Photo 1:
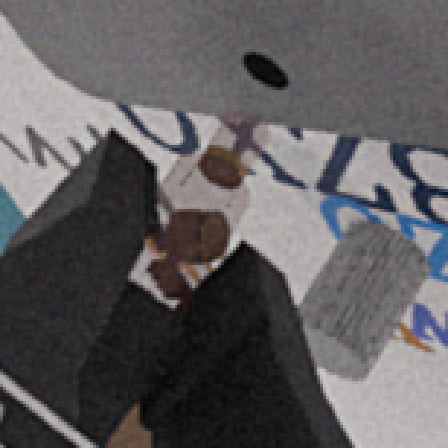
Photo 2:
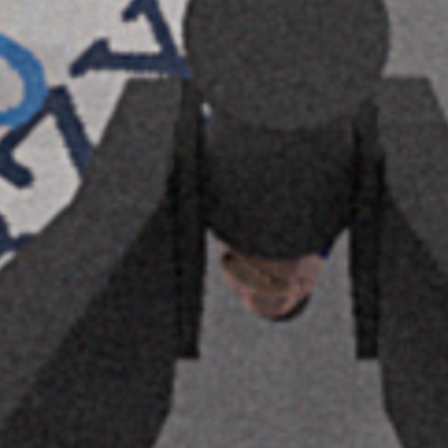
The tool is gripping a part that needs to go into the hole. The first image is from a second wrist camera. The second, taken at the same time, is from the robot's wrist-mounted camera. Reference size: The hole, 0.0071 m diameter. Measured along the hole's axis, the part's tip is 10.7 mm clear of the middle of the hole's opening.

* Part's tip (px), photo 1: (248, 127)
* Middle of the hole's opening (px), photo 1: (265, 71)
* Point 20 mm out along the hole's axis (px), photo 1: (186, 185)
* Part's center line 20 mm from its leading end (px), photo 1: (175, 241)
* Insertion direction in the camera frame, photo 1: [0.53, -0.77, 0.36]
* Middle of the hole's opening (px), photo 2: (278, 293)
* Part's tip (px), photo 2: (269, 289)
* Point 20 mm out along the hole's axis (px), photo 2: (279, 202)
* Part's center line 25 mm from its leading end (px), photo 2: (274, 206)
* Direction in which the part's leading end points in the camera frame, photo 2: [-0.02, 0.39, 0.92]
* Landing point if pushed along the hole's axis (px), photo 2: (269, 334)
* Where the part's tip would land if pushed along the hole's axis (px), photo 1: (290, 66)
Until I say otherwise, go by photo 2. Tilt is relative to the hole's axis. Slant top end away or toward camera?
away
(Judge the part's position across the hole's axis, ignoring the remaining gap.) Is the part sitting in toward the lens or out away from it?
in
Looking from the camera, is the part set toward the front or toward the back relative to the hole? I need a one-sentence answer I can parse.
It is set toward the front.
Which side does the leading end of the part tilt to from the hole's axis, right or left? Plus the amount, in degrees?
Left, 1°
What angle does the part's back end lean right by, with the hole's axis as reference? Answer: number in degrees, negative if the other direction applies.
1
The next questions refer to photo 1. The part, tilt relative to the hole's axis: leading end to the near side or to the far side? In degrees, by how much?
Far side, 10°
